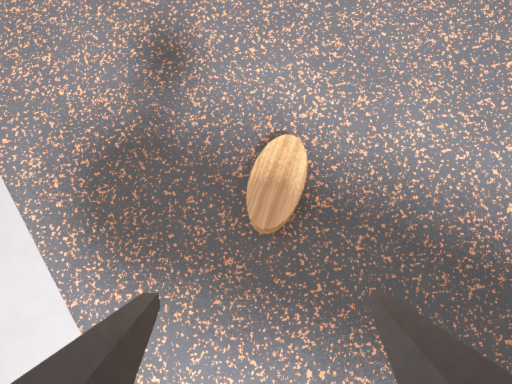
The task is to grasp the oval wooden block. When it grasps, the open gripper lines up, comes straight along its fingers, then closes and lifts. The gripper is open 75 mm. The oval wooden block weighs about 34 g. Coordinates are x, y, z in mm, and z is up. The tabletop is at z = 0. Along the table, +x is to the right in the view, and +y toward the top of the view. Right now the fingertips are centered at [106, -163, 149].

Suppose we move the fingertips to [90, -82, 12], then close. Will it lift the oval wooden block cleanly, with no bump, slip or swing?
No

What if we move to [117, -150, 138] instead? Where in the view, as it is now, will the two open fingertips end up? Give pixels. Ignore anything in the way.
[197, 264] and [388, 263]

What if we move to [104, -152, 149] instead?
[155, 269] and [360, 268]

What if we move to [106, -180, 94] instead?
[188, 333] and [340, 333]

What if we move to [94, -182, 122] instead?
[146, 346] and [326, 346]

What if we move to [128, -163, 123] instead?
[227, 297] and [403, 297]

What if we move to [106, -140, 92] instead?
[192, 251] and [335, 250]
